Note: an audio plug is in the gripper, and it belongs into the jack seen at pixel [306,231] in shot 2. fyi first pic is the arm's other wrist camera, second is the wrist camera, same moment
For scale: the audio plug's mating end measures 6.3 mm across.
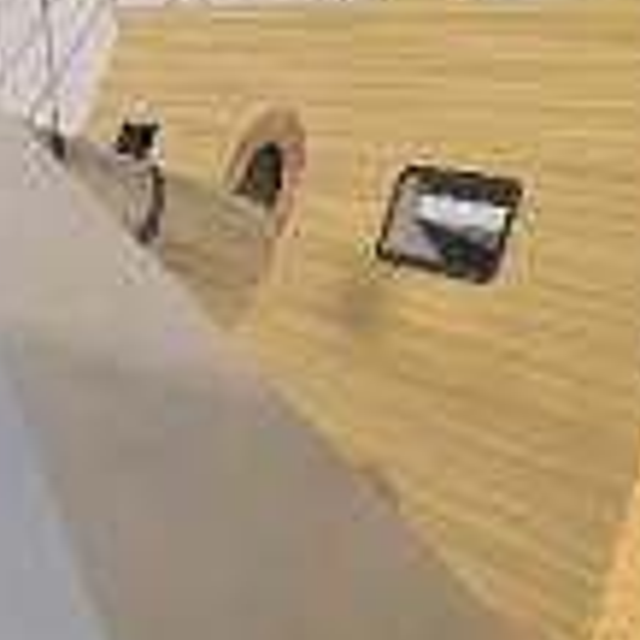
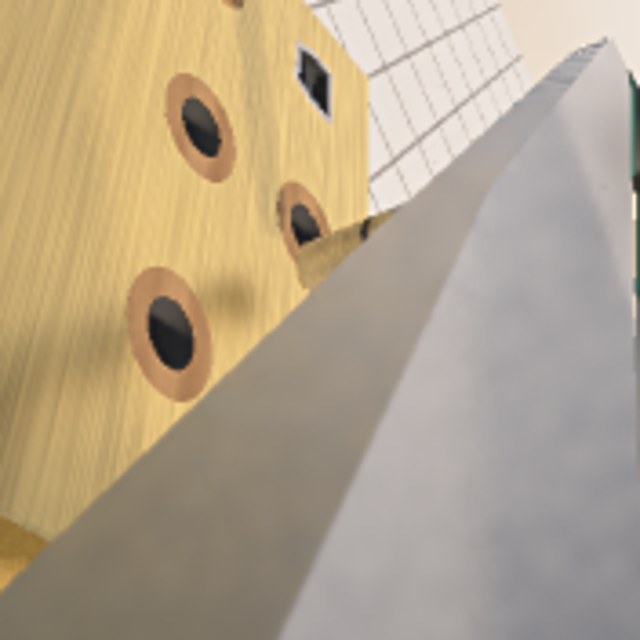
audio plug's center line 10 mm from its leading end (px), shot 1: [127, 206]

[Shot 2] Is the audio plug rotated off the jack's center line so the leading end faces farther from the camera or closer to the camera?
farther

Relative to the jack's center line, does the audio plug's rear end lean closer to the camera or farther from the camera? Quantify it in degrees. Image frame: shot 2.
closer, 4°
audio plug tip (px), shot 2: [307, 273]
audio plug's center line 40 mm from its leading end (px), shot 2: [631, 140]
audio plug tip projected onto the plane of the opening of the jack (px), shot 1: [306, 273]
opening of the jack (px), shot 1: [258, 188]

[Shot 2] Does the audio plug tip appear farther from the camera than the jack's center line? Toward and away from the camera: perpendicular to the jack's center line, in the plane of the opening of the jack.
no

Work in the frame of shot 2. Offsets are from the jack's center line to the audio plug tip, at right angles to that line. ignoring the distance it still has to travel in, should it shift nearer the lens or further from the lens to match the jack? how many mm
further from the lens, 11.3 mm
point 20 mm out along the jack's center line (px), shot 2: [454, 169]

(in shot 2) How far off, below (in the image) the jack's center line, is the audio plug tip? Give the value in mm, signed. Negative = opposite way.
+4.5

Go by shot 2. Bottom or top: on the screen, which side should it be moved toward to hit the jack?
top
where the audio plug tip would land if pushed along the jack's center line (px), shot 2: [277, 286]
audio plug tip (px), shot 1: [257, 252]
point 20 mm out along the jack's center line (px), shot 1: [18, 86]
